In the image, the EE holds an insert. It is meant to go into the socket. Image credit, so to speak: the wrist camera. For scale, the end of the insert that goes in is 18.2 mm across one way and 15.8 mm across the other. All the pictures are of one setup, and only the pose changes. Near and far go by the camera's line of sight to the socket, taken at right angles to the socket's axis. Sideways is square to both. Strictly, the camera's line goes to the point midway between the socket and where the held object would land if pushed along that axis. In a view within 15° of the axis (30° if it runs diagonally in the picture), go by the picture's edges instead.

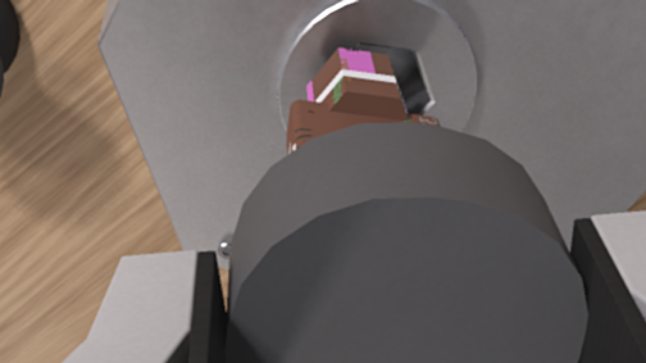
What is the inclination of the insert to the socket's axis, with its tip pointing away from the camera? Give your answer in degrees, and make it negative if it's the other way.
+2
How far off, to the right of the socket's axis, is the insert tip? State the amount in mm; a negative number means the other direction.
-3.9
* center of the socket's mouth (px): (378,95)
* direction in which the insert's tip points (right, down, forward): [-0.07, -0.64, 0.77]

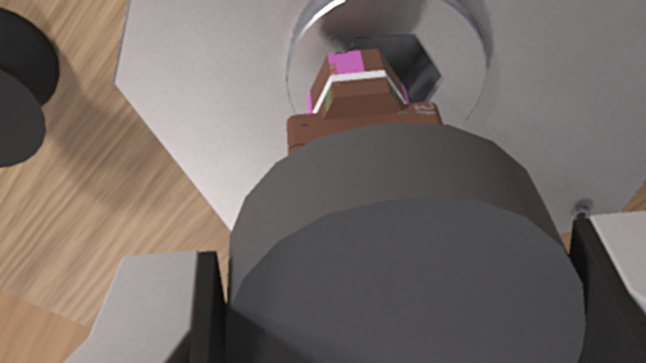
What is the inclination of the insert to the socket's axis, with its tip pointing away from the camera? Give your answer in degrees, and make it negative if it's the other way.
+11
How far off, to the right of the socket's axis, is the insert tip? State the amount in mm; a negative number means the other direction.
-6.0
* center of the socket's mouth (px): (386,81)
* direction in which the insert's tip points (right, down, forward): [-0.07, -0.64, 0.77]

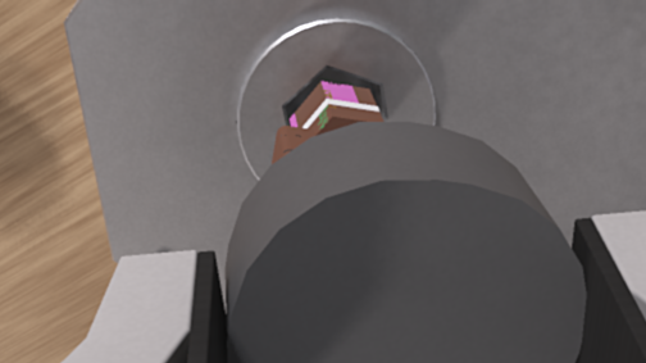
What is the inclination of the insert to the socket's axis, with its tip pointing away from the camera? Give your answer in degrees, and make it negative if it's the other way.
-2
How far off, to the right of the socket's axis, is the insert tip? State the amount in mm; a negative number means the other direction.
-0.3
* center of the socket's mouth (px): (337,123)
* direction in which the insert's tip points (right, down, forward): [-0.12, -0.55, 0.82]

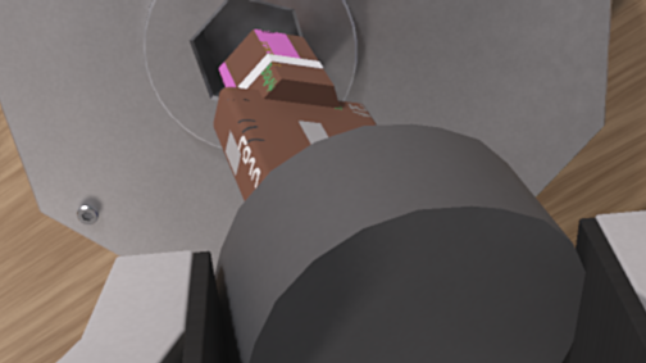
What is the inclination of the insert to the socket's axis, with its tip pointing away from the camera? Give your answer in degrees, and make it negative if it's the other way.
-7
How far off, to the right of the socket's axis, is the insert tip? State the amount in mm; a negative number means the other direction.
+2.7
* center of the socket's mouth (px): (251,55)
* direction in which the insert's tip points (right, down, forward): [-0.30, -0.66, 0.69]

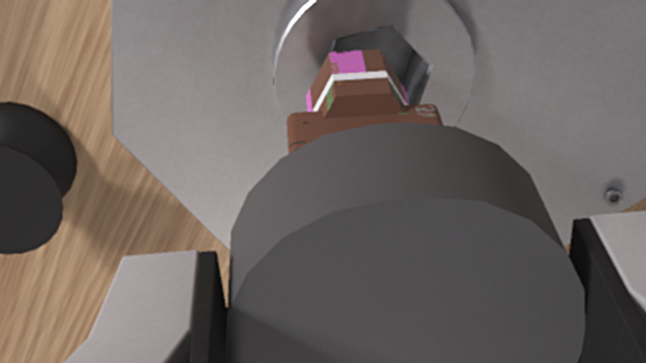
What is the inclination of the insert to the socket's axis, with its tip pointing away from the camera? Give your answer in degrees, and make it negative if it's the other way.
0
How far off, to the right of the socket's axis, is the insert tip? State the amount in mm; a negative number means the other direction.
-3.9
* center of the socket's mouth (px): (374,80)
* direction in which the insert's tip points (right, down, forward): [-0.07, -0.64, 0.77]

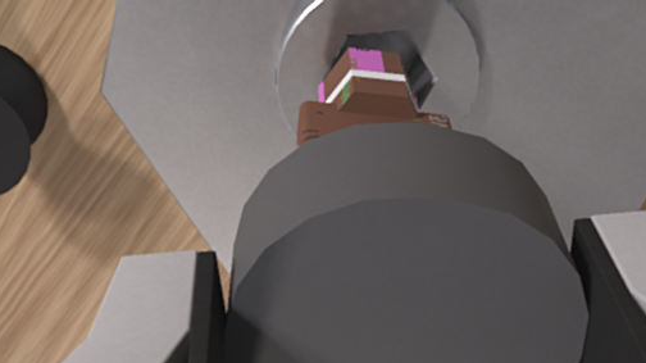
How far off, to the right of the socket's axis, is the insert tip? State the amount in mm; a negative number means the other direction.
-2.2
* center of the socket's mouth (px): (378,83)
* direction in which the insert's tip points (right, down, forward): [-0.04, -0.64, 0.77]

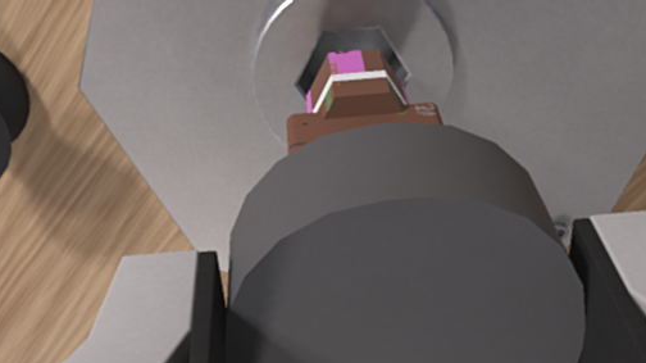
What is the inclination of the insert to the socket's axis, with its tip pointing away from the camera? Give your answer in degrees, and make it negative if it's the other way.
0
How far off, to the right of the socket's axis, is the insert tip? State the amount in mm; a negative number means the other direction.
0.0
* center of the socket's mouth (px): (353,79)
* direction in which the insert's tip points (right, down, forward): [-0.07, -0.64, 0.77]

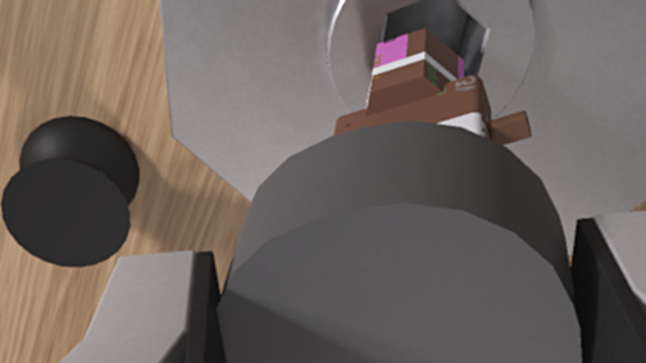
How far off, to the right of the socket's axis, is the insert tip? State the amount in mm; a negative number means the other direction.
-4.0
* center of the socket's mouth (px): (431,51)
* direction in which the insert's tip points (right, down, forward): [0.09, -0.67, 0.73]
